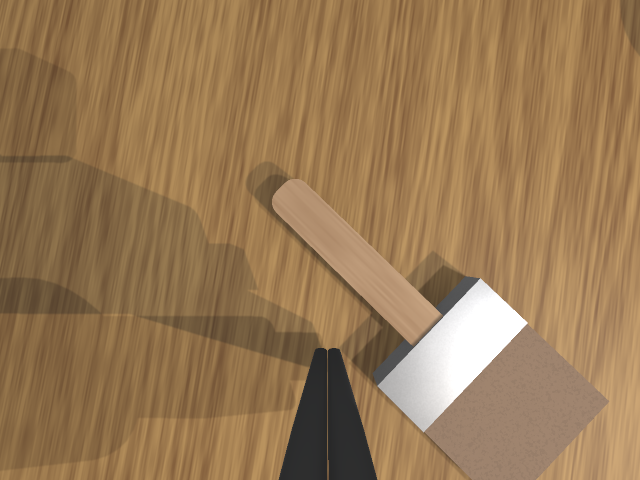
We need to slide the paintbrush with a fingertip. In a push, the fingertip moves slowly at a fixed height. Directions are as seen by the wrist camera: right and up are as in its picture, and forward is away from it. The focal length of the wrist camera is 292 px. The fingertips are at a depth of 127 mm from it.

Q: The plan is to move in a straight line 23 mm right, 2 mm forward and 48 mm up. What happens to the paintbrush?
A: It slides, and turns clockwise by about 20° (seen from above).

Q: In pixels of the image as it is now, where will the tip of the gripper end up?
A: (380, 252)

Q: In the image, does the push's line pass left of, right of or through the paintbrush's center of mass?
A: Left of it
